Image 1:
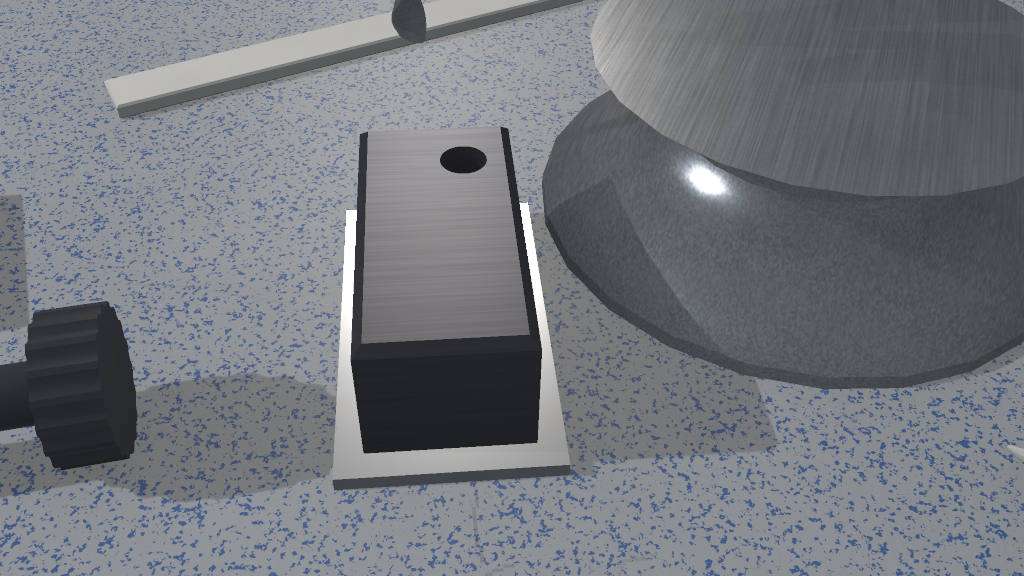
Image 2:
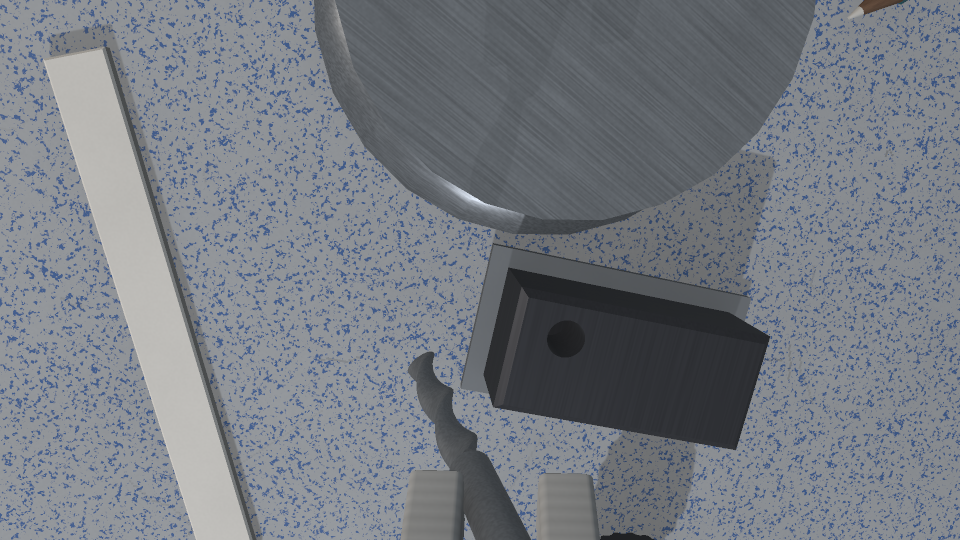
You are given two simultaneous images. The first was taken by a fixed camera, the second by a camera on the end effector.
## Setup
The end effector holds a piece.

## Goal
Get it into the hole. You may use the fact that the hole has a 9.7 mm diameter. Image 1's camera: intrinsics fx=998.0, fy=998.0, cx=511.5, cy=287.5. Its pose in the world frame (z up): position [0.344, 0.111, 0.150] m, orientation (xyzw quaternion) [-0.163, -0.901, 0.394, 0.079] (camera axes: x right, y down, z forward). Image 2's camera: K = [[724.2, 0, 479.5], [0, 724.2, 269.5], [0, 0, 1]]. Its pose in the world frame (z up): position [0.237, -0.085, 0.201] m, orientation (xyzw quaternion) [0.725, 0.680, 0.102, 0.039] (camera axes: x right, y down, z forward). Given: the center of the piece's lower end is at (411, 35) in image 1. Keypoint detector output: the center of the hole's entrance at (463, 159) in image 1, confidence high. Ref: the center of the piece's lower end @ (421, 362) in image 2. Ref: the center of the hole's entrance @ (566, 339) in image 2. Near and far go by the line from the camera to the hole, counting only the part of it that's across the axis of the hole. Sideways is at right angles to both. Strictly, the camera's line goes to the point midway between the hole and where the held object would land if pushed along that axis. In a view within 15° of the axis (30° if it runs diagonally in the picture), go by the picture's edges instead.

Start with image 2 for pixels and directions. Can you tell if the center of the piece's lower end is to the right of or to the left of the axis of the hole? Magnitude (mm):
34.6 mm left
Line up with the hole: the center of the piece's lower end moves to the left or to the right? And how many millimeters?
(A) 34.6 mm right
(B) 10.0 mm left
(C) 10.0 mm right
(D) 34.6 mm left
A
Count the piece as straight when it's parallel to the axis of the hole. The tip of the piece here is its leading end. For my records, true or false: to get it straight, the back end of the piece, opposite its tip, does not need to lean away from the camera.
True
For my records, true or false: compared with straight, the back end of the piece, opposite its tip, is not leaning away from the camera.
False
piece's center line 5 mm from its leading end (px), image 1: (408, 17)
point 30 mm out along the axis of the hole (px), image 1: (460, 26)
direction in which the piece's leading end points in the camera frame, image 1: [0.04, 0.58, 0.81]
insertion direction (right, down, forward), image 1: [-0.01, 0.74, 0.68]
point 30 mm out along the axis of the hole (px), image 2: (596, 380)
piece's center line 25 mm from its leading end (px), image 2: (445, 414)
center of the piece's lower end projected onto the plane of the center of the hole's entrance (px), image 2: (420, 350)
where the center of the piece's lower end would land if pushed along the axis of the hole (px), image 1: (413, 73)
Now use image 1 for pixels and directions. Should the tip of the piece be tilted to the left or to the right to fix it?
The tip should be tilted to the left.
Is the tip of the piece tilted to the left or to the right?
The tip is tilted to the right.
